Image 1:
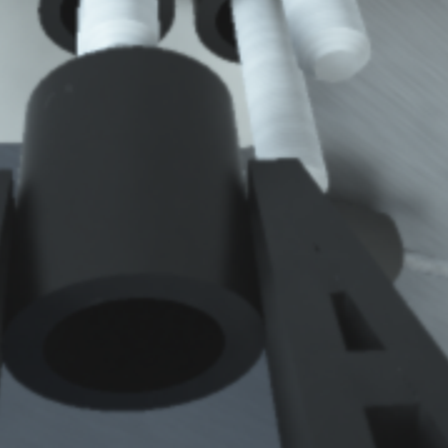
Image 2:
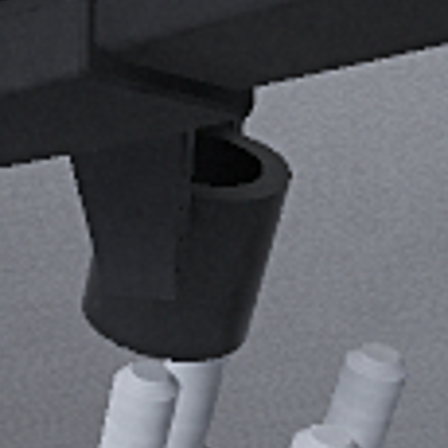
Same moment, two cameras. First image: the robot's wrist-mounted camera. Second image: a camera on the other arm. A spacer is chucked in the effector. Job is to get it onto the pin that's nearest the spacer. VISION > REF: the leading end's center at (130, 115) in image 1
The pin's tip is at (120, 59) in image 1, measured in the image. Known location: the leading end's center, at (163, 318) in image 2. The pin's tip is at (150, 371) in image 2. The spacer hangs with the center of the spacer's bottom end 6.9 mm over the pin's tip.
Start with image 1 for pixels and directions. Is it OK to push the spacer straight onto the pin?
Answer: Yes. It's lined up and straight, so push it straight on.
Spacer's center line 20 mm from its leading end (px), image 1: (134, 340)
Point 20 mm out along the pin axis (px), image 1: (122, 250)
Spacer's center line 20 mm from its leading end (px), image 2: (201, 162)
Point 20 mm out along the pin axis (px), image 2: (185, 221)
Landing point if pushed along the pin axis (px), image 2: (152, 367)
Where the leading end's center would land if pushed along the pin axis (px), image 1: (129, 59)

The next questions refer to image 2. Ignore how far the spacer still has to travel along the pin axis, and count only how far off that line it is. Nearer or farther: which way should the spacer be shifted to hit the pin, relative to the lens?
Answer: Nearer
